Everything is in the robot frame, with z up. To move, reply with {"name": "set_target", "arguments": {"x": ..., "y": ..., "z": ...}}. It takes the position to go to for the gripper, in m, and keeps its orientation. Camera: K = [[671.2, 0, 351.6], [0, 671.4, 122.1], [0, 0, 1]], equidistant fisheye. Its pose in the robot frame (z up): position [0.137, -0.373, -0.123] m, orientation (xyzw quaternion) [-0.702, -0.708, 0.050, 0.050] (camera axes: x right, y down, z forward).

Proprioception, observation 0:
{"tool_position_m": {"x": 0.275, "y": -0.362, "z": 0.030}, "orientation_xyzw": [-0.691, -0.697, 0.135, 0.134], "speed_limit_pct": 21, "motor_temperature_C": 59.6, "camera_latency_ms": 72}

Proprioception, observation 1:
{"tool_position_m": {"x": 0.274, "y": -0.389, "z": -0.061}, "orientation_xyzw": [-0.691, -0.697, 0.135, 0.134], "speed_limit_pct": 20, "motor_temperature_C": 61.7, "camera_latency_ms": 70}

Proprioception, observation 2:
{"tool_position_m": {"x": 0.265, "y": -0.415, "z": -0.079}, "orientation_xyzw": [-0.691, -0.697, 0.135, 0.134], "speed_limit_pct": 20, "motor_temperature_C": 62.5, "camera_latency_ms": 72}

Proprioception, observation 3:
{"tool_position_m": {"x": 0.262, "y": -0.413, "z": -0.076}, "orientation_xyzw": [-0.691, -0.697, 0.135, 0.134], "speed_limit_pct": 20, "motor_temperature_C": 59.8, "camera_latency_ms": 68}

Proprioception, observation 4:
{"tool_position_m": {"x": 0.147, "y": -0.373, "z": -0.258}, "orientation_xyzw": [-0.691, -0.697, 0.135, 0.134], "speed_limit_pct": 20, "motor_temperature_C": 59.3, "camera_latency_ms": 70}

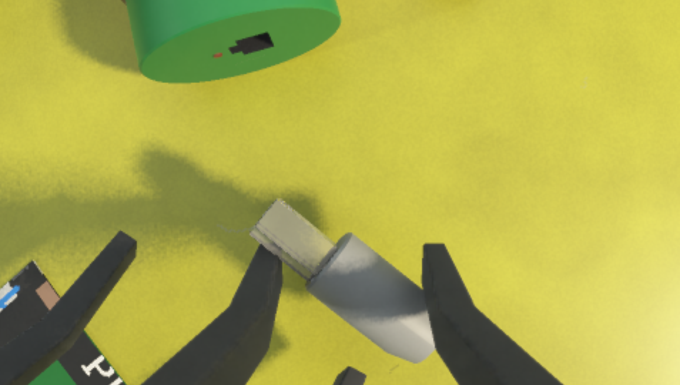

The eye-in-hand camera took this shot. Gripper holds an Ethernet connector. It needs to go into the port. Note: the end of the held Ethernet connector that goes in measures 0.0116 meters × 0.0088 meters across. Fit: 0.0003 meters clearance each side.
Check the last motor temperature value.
59.3 C
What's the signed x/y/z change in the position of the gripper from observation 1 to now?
{"x": -0.127, "y": 0.016, "z": -0.197}
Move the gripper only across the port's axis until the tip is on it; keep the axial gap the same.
{"name": "set_target", "arguments": {"x": 0.145, "y": -0.368, "z": -0.267}}
